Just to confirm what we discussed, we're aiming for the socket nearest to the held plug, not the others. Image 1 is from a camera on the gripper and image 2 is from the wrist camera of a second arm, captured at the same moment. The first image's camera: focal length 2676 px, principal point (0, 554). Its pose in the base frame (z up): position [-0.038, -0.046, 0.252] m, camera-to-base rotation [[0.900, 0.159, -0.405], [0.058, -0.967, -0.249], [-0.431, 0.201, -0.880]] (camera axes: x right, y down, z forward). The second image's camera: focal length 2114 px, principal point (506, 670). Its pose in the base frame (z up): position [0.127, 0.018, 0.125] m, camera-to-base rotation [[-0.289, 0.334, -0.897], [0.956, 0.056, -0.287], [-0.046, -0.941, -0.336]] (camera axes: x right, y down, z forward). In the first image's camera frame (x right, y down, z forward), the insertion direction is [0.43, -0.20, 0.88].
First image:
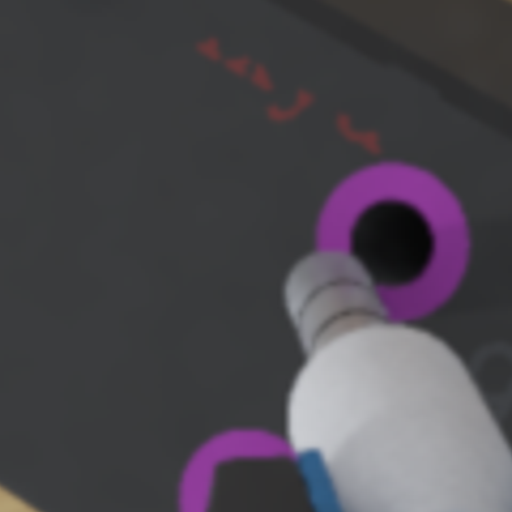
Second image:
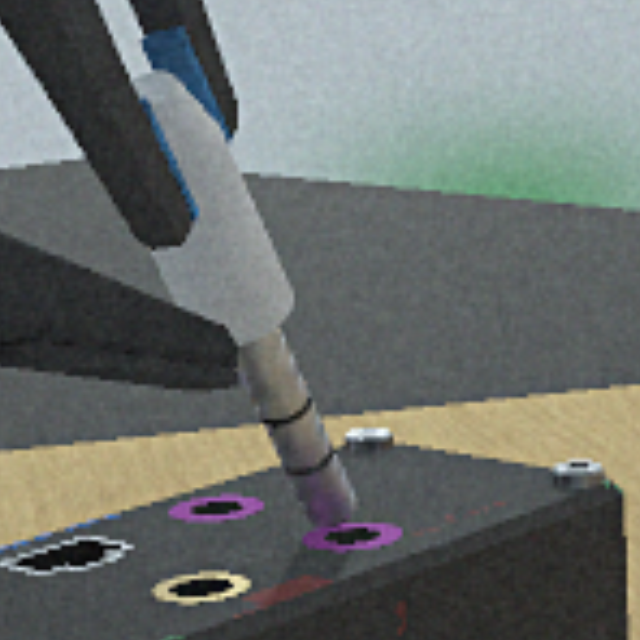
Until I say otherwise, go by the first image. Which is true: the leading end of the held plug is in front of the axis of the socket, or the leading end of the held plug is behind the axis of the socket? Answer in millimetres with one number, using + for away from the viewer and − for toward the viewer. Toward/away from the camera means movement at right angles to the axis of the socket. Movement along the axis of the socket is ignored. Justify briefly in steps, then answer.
The first image: tip at (326, 287), socket at (391, 243)
The second image: tip at (335, 515), socket at (352, 536)
Let g be the gap along the axis, d the offset away from the first image's camera, and s the offset downward in the first image
s ≈ 1.6 mm
In the first image it looks 5.6 mm out along the axis: 0.31 g + 0.95 d - 0.01 s = 5.6
In the second image it looks 2.6 mm out along the axis: 0.96 g + 0.27 d - 0.01 s = 2.6
Solving: g = 1.2 mm, d = 5.5 mm
Answer: 5.5
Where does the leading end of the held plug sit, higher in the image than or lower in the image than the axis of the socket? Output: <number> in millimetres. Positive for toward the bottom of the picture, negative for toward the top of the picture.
1.6
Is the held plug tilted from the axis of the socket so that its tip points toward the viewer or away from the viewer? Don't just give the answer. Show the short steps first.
Tip at (326, 287)
30 mm back along its center line: (382, 414)
If it were straight, that would be at (179, 338)
The difference has a component of 149.7 px toward the viewer
At about 14.22 px/mm, that's 149.7 / 14.22 = 10.5 mm
Its rear end leans asin(10.5 / 30) = 20° that way, so its tip points away from the viewer
Answer: away
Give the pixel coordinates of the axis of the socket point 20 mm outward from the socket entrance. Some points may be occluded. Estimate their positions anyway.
(303, 271)
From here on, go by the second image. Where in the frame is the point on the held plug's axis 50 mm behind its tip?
(171, 160)
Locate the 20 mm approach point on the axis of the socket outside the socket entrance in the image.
(340, 368)
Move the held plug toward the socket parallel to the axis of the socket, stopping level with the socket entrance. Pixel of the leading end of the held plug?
(336, 525)
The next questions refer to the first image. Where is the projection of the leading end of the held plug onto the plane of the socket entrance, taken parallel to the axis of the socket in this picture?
(331, 286)
